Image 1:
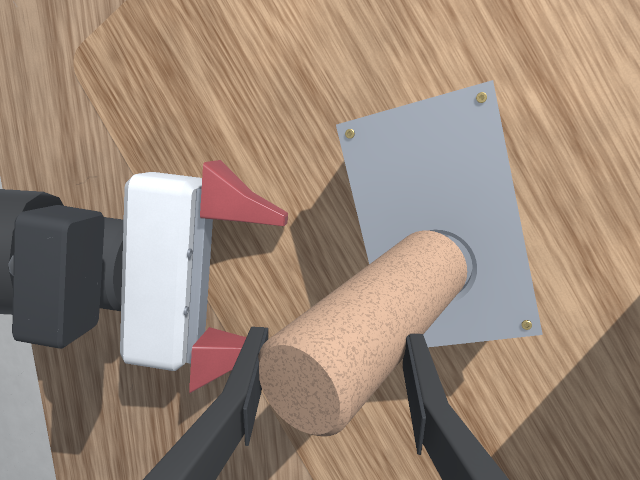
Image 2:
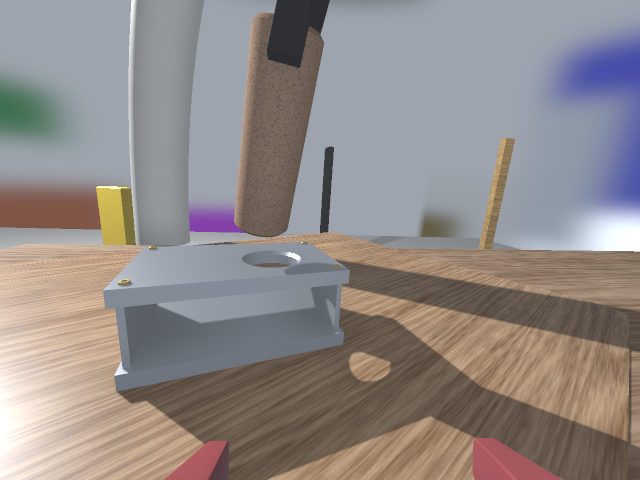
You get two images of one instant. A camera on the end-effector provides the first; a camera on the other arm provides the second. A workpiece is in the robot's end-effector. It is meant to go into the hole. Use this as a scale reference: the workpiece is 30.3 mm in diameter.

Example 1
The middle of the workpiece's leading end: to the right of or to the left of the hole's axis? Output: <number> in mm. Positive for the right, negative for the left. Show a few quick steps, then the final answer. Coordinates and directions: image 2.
Tip at x=261, y=225, hole at x=272, y=258
Gap along the axis ≈ 19.4 mm
Pushed straight in, it lands at x=260, y=258
Its miss has a component of 11.3 px to the left
Scale that way ≈ 1.71 px/mm
Offset = 11.3 / 1.71 = 6.6 mm
Answer: -6.6

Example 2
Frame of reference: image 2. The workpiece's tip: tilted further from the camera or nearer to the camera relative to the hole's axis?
further
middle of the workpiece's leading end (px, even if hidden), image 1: x=431, y=264
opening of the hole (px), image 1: x=436, y=267
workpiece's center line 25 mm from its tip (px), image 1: x=406, y=288
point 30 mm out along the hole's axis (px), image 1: x=429, y=288
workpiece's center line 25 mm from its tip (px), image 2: x=267, y=184
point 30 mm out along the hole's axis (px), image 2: x=273, y=208
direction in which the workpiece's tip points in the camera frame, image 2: [-0.23, 0.86, 0.45]
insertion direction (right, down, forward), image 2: [-0.06, 0.97, 0.22]
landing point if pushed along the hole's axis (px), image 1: x=436, y=253

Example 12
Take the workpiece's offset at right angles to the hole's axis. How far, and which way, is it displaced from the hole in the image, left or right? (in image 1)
2.2 mm left

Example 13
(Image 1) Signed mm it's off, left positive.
2.2 mm
